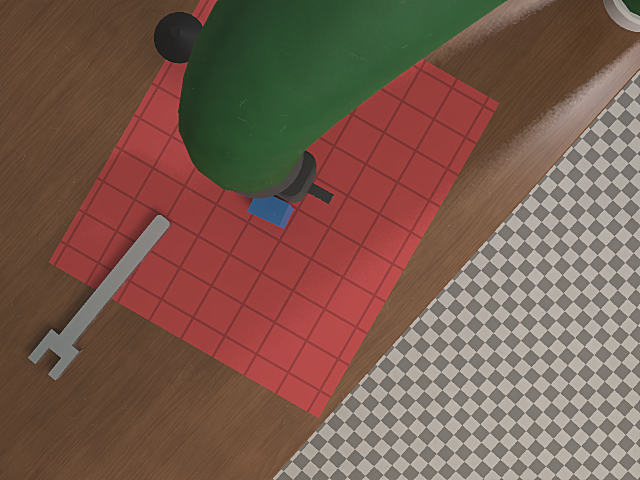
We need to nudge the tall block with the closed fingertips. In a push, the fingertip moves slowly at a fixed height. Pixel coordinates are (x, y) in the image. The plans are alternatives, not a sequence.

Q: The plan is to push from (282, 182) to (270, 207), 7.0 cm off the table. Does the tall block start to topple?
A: Yes.

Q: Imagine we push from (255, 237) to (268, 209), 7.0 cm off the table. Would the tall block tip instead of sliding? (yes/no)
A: yes
